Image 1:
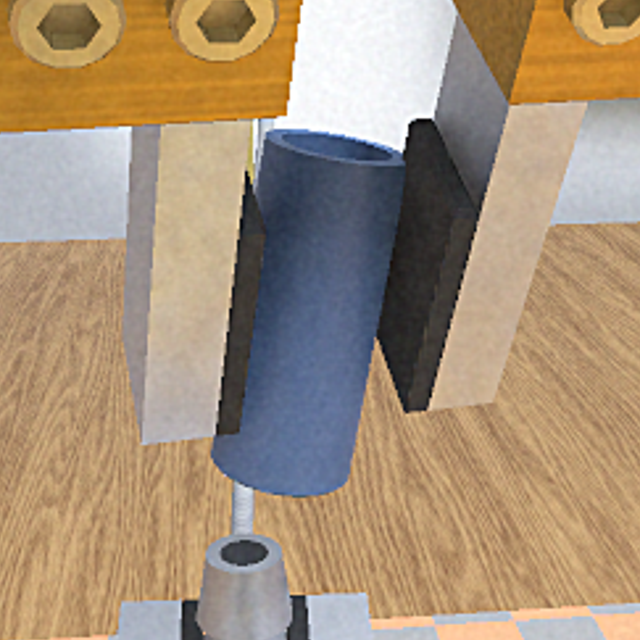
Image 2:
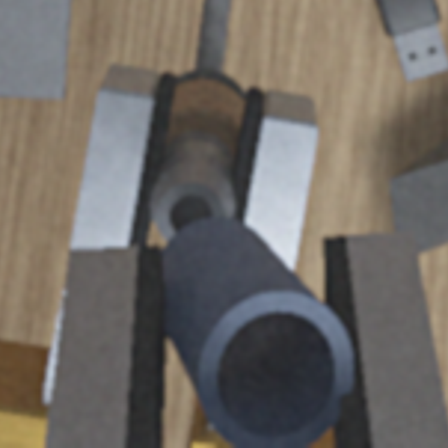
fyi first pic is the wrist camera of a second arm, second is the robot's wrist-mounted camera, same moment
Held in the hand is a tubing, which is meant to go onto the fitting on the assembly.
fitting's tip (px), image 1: [244, 552]
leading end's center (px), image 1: [279, 466]
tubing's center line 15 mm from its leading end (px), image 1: [312, 284]
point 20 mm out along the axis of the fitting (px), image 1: [241, 322]
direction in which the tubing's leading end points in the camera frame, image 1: [-0.18, 0.97, 0.19]
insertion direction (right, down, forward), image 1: [-0.01, 0.97, 0.24]
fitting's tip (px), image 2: [190, 216]
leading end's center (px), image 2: [214, 281]
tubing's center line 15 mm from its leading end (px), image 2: [247, 330]
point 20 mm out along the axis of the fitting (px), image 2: [184, 271]
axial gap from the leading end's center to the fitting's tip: 9.2 mm
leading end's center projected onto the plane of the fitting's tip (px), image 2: [215, 255]
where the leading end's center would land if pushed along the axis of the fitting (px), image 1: [280, 571]
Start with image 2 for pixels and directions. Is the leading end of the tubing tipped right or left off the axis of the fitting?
left
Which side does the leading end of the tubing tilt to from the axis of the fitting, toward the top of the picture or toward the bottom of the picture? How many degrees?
0°
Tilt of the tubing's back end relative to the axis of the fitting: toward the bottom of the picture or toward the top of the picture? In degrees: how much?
0°
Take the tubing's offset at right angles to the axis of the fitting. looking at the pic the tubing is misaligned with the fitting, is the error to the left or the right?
to the right
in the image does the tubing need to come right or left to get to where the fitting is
left
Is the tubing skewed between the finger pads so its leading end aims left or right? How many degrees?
left, 10°
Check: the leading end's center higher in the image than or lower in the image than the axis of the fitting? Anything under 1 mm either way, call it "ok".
lower
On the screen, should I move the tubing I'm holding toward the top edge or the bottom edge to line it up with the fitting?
top
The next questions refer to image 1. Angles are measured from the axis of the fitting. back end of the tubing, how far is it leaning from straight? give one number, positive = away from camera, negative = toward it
+2°
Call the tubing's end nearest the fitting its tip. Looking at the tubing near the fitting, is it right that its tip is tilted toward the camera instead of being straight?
Yes
